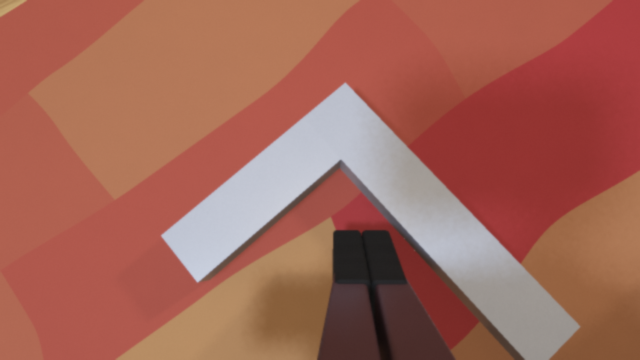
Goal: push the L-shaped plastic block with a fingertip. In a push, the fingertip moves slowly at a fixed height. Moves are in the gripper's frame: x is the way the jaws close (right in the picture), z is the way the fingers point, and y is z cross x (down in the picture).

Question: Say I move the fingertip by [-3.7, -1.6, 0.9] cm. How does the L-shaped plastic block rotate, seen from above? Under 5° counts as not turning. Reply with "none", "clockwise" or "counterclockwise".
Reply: clockwise

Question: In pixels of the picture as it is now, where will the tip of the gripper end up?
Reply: [231, 195]

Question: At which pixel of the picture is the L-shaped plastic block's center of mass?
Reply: [365, 211]

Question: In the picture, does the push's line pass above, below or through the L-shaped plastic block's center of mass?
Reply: Below it
